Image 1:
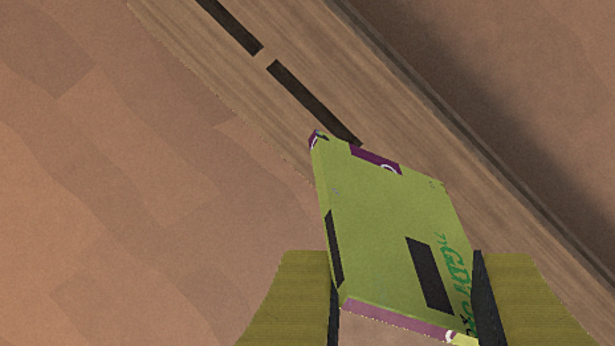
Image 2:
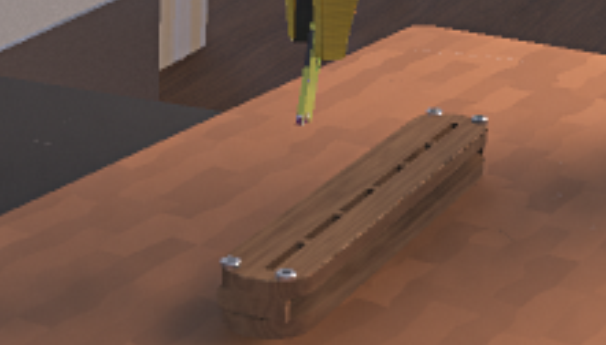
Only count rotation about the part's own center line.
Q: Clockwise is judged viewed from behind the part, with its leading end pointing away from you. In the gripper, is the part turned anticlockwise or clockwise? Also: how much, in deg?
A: 30.6° clockwise
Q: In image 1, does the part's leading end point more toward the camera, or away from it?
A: away
